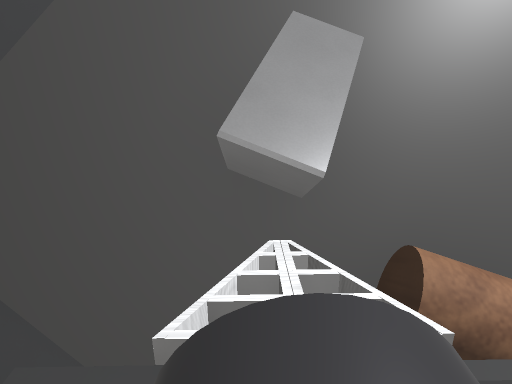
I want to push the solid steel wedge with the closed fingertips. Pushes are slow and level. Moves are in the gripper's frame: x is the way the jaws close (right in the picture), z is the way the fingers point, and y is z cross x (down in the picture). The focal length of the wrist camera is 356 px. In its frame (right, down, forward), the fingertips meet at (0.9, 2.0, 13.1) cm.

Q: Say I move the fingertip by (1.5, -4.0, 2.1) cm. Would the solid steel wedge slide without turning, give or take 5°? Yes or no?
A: No

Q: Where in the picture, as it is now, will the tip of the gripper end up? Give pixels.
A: (315, 128)

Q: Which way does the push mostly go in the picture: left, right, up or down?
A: up

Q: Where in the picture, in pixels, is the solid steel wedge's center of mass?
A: (291, 112)

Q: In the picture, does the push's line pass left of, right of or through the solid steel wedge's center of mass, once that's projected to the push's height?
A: Right of it

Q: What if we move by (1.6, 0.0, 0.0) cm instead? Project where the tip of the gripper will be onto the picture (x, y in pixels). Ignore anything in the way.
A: (322, 245)

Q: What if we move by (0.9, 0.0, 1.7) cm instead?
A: (299, 225)

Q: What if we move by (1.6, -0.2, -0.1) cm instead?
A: (322, 241)
